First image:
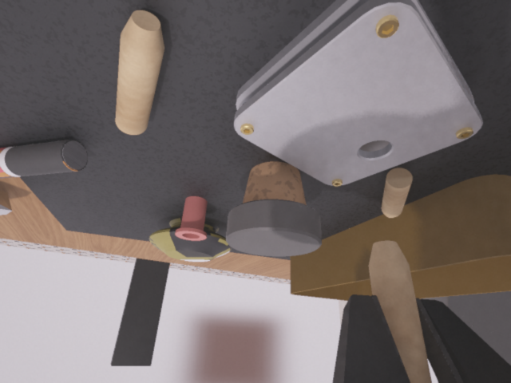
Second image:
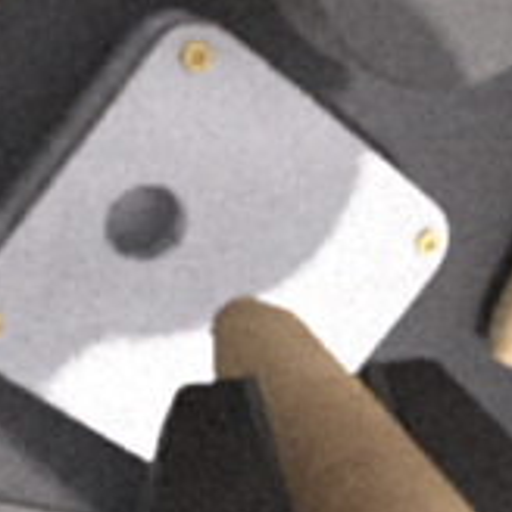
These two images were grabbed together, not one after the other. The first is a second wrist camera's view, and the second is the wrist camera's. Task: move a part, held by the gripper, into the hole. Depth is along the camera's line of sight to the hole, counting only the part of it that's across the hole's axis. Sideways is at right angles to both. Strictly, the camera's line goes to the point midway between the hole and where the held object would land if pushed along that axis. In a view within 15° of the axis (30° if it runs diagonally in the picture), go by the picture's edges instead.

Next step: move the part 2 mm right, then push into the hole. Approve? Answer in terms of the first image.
Yes. It's already straight, so go ahead.
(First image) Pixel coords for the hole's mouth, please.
[375, 150]
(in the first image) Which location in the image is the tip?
[384, 243]
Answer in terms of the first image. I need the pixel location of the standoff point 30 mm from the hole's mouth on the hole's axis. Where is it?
[388, 229]
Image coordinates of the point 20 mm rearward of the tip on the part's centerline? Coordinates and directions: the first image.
[396, 313]
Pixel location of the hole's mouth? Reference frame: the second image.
[146, 225]
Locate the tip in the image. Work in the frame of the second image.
[239, 324]
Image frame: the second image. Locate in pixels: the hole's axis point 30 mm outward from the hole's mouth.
[213, 317]
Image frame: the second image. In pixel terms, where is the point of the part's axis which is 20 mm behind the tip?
[309, 418]
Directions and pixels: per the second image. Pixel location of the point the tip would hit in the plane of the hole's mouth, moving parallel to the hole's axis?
[156, 216]
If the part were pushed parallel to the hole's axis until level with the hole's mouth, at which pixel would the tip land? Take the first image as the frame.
[369, 152]
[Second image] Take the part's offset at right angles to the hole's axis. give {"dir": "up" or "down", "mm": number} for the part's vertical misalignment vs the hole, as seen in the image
{"dir": "up", "mm": 1}
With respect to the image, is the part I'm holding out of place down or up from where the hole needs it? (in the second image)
up
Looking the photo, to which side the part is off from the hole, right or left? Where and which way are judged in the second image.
Right
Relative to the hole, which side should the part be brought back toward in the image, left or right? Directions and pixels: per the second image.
Left
